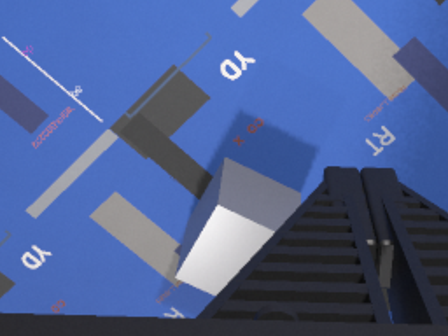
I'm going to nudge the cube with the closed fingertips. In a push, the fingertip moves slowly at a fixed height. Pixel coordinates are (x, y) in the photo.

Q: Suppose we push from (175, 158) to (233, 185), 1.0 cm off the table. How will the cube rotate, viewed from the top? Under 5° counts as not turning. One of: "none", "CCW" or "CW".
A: CW
